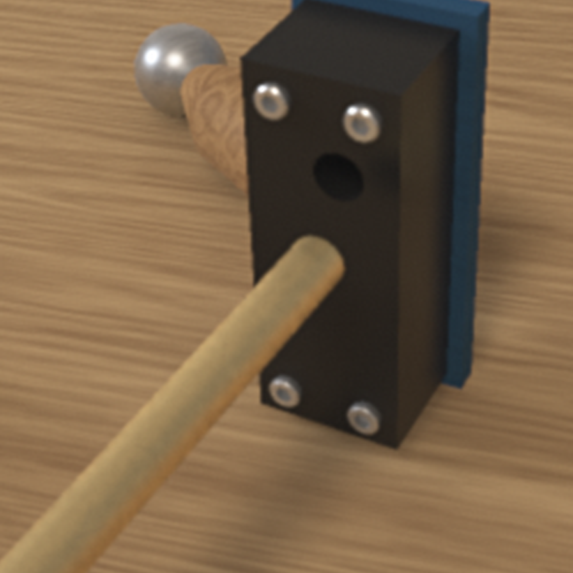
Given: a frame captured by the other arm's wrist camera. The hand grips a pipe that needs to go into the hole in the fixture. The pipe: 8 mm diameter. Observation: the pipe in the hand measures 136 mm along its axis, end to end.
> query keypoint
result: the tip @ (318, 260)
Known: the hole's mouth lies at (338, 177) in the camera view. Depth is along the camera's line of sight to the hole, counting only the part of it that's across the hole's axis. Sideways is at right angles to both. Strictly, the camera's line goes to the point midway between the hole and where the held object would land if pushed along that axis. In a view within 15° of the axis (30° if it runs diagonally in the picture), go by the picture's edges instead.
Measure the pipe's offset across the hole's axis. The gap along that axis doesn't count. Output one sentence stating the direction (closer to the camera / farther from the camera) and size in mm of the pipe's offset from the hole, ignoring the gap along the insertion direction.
The pipe is 3.5 mm farther from the camera.
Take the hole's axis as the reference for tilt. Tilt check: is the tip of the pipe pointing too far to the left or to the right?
right
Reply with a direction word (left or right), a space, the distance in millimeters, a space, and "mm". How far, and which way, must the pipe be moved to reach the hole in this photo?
left 5.6 mm
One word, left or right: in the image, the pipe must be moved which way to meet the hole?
left
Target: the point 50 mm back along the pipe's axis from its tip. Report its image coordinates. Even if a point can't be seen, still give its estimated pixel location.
(114, 488)
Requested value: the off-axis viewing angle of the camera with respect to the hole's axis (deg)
42 deg
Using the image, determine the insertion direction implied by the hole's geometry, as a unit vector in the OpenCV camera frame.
[0.48, -0.51, 0.71]
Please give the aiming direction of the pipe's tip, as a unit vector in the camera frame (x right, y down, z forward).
[0.50, -0.50, 0.71]
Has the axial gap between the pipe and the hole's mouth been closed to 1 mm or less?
No
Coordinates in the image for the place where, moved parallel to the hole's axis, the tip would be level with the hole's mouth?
(356, 215)
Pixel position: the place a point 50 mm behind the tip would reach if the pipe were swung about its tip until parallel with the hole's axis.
(124, 494)
